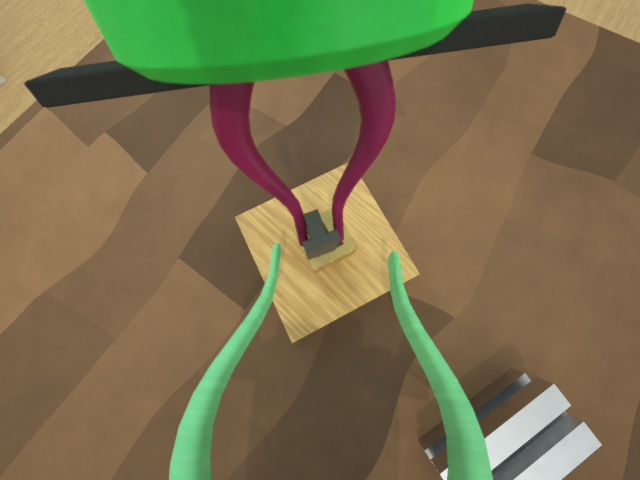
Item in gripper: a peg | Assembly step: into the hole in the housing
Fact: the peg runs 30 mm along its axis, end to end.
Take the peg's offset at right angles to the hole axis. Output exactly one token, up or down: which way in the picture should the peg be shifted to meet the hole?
up

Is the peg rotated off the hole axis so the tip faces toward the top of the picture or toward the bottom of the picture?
up

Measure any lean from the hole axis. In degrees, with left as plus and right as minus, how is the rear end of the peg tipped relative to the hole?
-2°

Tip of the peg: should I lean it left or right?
Right.

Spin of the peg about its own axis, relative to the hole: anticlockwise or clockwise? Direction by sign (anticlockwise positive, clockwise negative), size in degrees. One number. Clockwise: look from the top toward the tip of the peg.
-7

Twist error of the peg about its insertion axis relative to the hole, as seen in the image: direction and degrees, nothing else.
clockwise 7°

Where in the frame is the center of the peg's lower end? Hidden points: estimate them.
(316, 241)

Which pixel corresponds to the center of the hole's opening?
(323, 237)

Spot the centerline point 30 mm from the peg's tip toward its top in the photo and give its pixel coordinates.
(316, 227)

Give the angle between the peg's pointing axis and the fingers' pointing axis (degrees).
34 degrees

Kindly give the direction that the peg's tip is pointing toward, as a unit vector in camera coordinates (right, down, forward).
[-0.01, 0.20, 0.98]

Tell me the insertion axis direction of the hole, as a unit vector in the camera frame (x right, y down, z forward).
[0.02, 0.24, 0.97]

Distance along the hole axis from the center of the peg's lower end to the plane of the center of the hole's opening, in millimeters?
Unclear from nearly end-on: probably 0 to 15 mm. A look from the side would settle it.

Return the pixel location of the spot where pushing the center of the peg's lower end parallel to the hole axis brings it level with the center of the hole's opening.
(317, 246)

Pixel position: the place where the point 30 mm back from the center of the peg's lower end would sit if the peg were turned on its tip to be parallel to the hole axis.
(314, 224)
